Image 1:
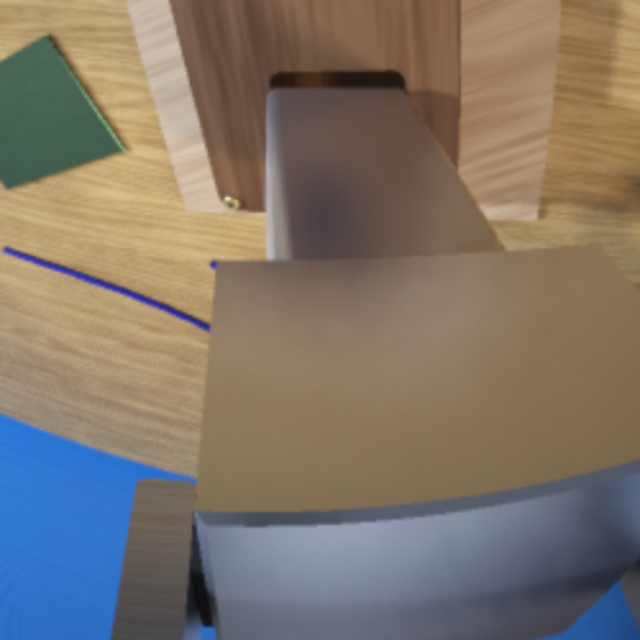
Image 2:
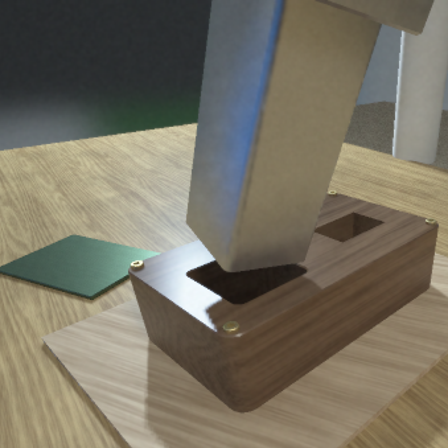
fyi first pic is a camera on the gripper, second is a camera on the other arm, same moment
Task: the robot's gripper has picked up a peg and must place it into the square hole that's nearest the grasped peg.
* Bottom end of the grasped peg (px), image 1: (334, 153)
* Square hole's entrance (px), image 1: (341, 129)
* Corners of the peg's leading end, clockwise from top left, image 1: (266, 87), (407, 88), (394, 210), (265, 212)
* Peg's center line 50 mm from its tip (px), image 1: (360, 249)
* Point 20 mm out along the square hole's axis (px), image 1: (332, 168)
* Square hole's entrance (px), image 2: (247, 271)
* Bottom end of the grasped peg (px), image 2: (246, 240)
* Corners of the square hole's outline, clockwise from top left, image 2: (183, 273), (254, 244), (310, 269), (238, 306)
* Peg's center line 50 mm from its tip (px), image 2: (271, 126)
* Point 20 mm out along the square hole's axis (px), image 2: (241, 231)
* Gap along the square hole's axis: 14.9 mm
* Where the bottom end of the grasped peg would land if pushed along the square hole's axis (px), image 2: (250, 270)
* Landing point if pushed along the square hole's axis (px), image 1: (341, 125)

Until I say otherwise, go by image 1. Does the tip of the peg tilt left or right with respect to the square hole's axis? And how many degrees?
Left, 12°

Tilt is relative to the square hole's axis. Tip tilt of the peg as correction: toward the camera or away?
As correction, the tip should be tilted 14° toward the camera.

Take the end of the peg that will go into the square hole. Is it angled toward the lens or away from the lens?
Away from the lens

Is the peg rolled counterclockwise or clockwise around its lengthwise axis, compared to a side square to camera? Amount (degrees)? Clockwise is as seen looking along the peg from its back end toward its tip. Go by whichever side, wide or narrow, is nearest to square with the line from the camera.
Clockwise, 17°

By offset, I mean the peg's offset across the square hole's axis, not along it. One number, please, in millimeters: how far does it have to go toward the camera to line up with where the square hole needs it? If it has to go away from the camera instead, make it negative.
-1.7 mm

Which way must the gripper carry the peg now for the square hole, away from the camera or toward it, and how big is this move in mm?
Away from the camera, 1.7 mm.

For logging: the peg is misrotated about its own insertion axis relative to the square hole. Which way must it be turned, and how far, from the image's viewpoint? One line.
counterclockwise 8 degrees

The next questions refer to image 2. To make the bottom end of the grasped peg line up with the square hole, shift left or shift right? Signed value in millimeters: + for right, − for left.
-1.4

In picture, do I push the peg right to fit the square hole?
No
